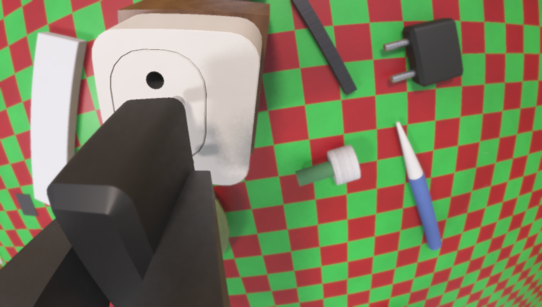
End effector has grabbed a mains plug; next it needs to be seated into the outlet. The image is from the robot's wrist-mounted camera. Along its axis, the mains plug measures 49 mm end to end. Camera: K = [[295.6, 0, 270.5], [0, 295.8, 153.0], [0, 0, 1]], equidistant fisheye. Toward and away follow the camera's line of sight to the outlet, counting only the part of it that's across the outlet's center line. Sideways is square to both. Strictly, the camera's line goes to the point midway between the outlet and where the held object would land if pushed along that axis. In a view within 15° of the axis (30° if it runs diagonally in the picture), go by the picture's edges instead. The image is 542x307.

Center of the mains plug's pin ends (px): [182, 133]
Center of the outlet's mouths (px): [157, 110]
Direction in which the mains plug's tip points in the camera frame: [-0.01, -0.53, 0.85]
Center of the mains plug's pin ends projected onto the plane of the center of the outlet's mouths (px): [186, 125]
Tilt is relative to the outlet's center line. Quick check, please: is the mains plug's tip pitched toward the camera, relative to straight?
No
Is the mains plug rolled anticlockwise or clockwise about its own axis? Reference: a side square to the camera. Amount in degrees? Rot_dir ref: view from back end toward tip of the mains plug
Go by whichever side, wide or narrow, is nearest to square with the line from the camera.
32° anticlockwise
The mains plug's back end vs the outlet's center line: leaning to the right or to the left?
Left
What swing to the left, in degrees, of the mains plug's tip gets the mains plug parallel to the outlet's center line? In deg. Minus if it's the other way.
2
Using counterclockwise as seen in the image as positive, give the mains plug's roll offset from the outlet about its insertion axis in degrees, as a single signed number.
7
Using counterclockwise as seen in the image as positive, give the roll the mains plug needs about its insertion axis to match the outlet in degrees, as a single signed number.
-7
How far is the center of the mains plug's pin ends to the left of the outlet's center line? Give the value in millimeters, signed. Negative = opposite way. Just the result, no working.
-9.9
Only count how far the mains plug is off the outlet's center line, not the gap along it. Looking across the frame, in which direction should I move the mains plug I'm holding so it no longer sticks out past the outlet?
To the left.
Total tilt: 5°
